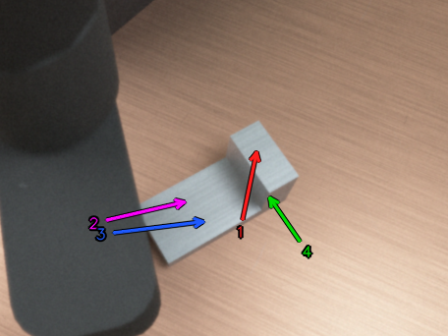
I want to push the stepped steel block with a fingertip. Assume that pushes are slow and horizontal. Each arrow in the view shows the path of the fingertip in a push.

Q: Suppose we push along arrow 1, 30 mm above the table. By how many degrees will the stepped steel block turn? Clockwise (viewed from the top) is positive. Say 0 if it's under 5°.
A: -31
